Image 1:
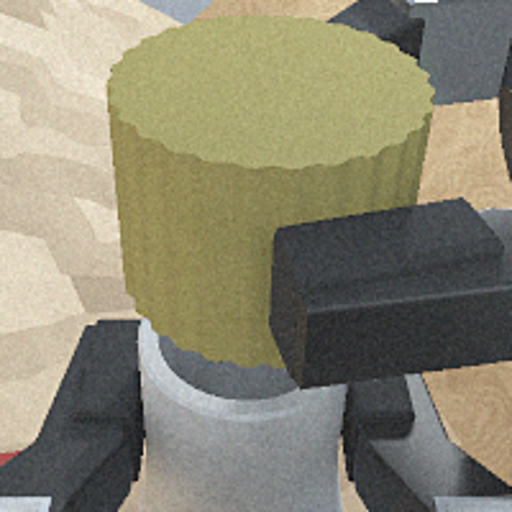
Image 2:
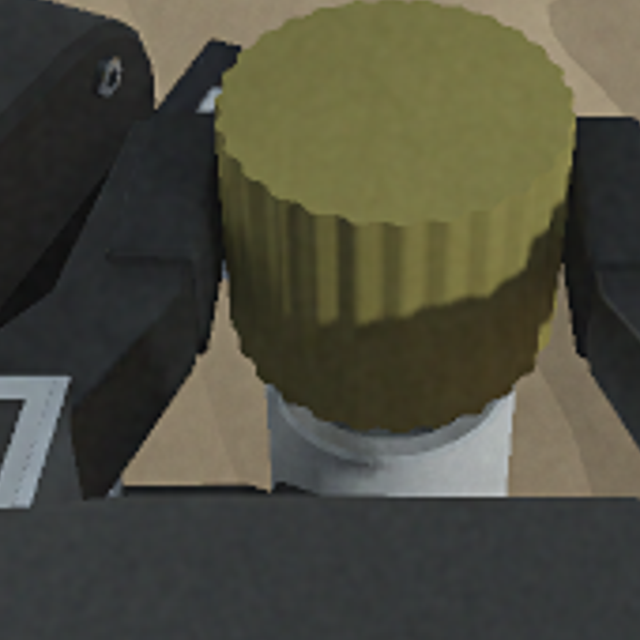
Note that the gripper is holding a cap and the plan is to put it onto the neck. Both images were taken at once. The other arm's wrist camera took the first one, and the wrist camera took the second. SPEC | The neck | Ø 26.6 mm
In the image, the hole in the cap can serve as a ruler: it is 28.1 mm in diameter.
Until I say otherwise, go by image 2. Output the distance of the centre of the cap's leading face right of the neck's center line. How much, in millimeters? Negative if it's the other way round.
0
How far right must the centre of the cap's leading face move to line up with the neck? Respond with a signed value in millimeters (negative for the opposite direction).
0
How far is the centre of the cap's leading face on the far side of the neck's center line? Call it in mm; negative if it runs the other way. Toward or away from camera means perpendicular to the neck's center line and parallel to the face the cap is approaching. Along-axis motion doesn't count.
-2
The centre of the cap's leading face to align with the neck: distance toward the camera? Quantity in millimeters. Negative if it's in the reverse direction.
-2
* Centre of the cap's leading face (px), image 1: (262, 262)
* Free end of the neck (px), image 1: (245, 329)
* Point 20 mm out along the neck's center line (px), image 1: (248, 199)
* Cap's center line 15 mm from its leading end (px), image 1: (267, 154)
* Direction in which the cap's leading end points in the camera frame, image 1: [-0.03, 0.82, 0.57]
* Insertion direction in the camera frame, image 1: [-0.03, 0.82, 0.57]
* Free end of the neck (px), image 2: (390, 347)
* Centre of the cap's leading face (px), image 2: (393, 289)
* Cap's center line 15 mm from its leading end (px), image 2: (394, 173)
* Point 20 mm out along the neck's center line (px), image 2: (392, 202)
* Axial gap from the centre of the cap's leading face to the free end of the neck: 10 mm
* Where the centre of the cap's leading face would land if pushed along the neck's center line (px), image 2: (392, 362)
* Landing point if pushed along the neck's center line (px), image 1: (260, 326)
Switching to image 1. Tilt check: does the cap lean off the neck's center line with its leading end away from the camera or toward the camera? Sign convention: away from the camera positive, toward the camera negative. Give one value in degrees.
0
